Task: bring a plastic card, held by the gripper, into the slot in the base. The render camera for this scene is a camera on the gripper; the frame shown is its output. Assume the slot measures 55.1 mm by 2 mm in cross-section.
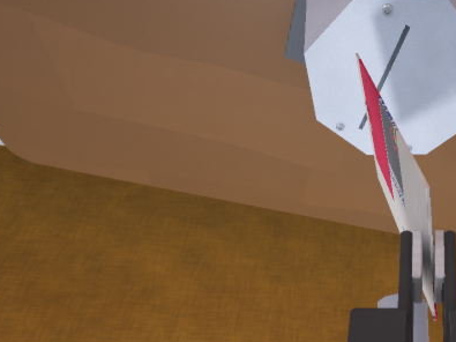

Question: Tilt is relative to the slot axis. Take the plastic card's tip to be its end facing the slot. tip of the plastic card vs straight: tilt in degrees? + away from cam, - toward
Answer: +15°
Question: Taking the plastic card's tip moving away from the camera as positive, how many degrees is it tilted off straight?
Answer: 15°
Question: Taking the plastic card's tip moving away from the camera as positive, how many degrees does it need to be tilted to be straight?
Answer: -15°
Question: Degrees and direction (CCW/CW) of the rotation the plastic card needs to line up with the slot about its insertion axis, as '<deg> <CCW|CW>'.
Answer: 29 CW
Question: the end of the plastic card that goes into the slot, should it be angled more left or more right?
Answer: right
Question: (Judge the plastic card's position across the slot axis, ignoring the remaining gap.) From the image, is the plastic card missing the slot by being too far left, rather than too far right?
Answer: Yes
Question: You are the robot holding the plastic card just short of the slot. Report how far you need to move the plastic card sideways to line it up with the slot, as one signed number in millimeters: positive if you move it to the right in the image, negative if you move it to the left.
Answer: +6.6 mm
